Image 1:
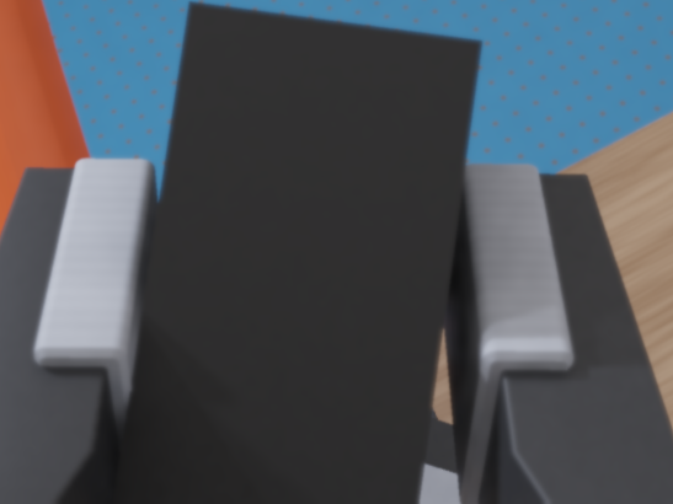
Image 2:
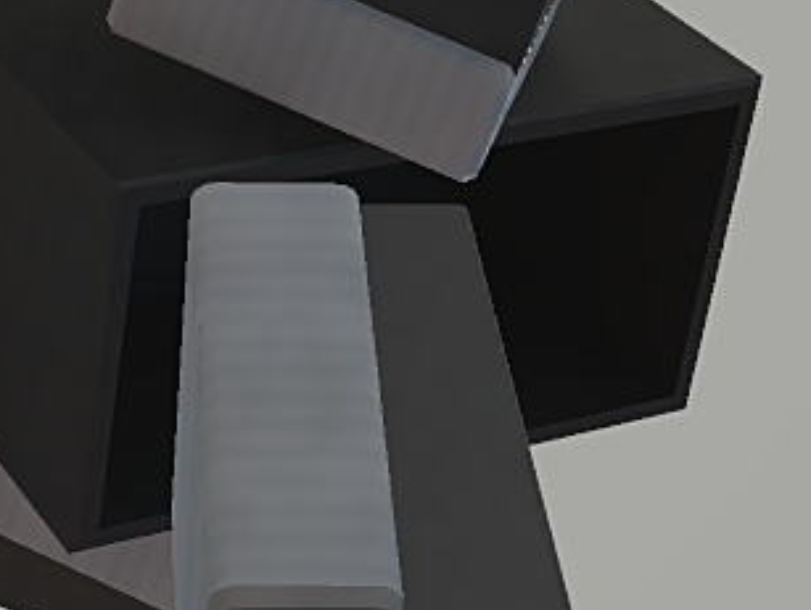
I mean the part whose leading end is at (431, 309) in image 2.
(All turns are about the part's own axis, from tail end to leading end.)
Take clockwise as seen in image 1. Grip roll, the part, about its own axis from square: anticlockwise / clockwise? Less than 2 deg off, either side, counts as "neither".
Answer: clockwise

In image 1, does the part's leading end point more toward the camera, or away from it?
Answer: away

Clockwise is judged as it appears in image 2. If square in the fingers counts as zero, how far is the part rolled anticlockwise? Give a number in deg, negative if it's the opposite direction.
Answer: 7

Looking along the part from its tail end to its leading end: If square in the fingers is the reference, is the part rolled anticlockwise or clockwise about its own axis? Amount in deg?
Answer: clockwise, 7 deg

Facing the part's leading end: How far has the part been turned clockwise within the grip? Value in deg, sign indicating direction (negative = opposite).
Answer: -7
